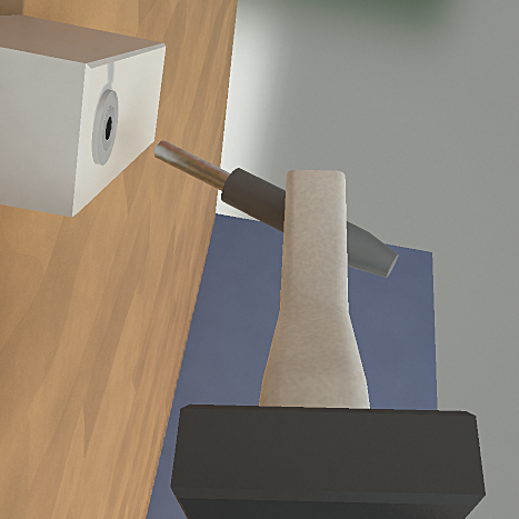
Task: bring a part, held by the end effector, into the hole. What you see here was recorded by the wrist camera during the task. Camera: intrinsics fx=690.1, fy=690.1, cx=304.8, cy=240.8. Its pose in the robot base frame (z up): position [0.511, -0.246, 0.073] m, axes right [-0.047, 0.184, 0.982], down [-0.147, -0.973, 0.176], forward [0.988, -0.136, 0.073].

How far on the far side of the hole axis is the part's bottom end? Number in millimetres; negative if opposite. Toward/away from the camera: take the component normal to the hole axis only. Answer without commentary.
4.2
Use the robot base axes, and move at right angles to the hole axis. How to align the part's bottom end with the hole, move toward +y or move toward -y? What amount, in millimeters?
+y, 2.2 mm
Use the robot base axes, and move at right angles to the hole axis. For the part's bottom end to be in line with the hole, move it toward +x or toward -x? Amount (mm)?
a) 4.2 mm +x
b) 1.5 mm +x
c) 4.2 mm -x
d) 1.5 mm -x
c
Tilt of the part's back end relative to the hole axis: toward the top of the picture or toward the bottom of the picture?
down
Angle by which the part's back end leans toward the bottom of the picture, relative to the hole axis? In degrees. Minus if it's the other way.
15
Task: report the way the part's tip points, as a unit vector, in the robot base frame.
[0.33, 0.24, -0.91]
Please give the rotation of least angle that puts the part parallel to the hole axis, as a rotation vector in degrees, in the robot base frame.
[-14, 20, 0]
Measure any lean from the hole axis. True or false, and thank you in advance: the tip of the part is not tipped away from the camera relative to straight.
False
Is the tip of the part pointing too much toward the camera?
No
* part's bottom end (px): (157, 147)
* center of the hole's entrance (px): (108, 128)
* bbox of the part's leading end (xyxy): [153, 141, 162, 154]
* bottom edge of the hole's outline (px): (106, 140)
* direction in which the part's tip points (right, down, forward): [-0.87, -0.44, 0.23]
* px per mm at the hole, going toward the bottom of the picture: 5.1
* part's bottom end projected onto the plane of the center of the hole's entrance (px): (111, 139)
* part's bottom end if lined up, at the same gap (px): (156, 137)
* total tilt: 24 deg
